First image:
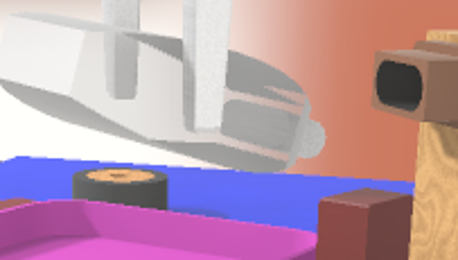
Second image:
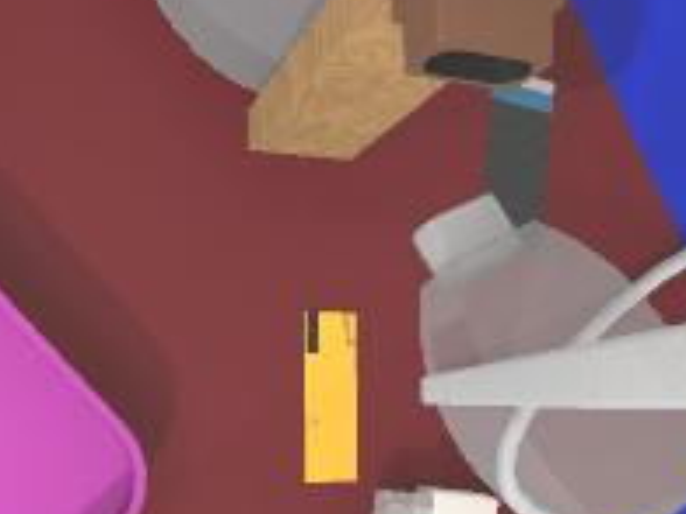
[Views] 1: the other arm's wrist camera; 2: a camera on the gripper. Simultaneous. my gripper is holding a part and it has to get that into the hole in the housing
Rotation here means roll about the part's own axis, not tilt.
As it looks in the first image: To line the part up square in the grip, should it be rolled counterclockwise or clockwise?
Clockwise
